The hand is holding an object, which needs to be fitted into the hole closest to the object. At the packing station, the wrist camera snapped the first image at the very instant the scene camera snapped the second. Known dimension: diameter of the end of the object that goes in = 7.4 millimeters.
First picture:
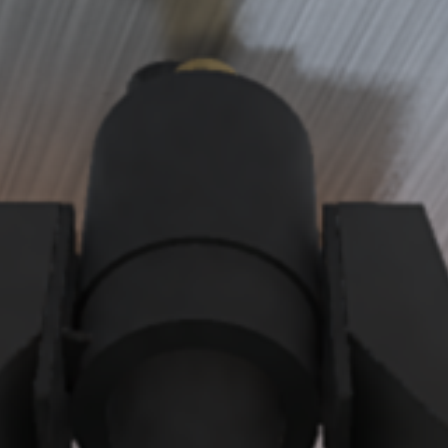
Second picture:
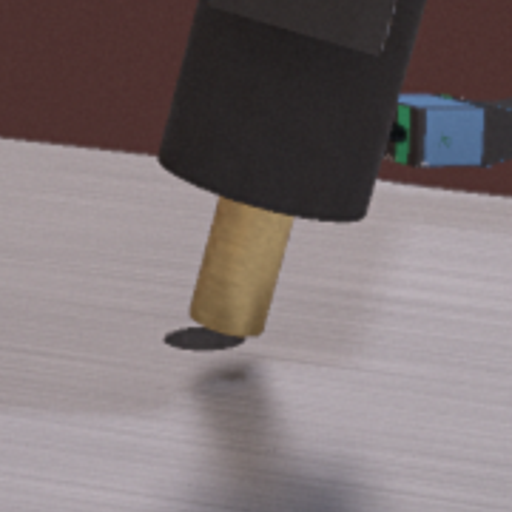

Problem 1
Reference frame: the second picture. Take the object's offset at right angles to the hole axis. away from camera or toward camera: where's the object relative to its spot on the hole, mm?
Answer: toward camera, 4.0 mm

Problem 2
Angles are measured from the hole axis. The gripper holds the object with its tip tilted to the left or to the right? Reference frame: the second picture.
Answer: The tip is tilted to the left.

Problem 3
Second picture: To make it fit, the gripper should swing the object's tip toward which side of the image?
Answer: Right

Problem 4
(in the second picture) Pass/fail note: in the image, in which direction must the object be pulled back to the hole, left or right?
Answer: Left

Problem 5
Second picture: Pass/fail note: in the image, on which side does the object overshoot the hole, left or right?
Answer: Right
